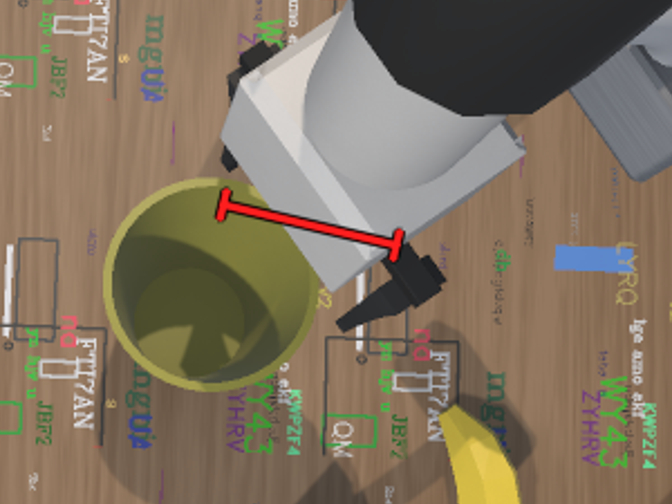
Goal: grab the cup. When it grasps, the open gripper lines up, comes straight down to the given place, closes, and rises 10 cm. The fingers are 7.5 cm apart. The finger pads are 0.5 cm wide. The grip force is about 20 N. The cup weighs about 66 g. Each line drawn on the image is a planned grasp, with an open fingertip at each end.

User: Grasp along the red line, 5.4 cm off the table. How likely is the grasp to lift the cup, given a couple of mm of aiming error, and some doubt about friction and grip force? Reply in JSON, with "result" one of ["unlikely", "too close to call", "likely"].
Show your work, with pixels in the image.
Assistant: Open fingertips: (223, 204) and (396, 245)
Way in: a finger hits the cup at (220, 185).
Answer: {"result": "unlikely"}
